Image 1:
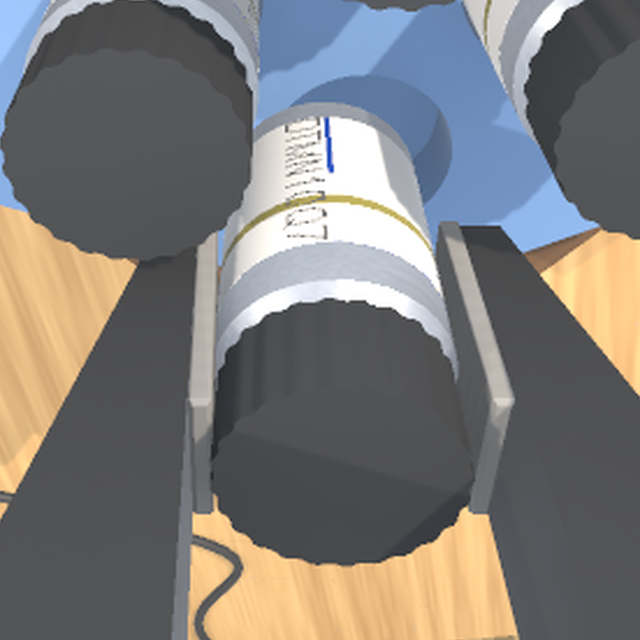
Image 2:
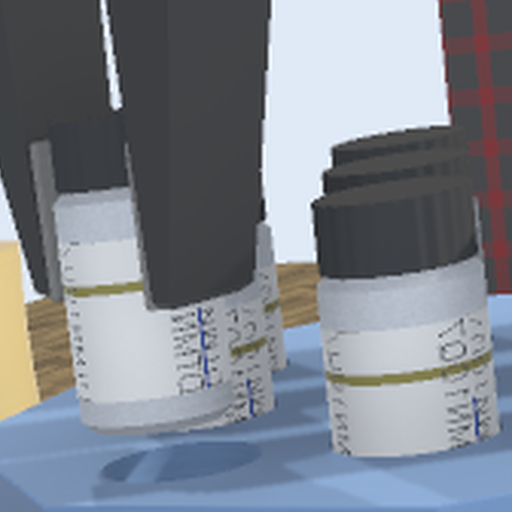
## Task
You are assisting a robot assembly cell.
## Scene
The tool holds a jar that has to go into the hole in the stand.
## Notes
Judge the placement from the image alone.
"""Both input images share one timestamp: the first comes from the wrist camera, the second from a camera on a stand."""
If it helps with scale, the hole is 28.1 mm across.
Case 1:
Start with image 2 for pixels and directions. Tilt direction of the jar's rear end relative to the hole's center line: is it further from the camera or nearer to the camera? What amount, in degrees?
2° further
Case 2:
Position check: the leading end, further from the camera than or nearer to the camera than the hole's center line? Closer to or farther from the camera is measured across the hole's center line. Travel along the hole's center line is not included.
further
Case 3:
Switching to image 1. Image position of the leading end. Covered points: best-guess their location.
(321, 176)
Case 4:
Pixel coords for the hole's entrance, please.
(359, 156)
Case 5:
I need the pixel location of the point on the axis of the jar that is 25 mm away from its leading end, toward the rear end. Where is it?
(328, 286)
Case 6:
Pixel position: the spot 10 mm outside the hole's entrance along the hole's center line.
(366, 194)
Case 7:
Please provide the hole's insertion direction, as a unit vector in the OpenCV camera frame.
[0.02, -0.52, 0.85]
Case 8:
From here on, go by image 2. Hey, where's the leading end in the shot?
(159, 421)
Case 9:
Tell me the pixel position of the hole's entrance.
(181, 461)
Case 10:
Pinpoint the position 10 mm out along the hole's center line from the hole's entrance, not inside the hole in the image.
(174, 405)
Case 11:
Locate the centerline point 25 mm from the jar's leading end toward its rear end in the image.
(141, 280)
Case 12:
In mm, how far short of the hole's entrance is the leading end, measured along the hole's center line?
6.3 mm
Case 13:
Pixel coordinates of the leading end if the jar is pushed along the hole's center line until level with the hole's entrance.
(163, 456)
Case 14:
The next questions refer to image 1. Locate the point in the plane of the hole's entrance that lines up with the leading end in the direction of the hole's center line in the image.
(318, 152)
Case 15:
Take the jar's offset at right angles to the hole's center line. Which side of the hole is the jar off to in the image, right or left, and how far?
Left, 6.1 mm
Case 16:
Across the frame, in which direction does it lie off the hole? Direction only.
left
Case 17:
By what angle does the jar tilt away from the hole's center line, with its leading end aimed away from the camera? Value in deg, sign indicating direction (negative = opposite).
2
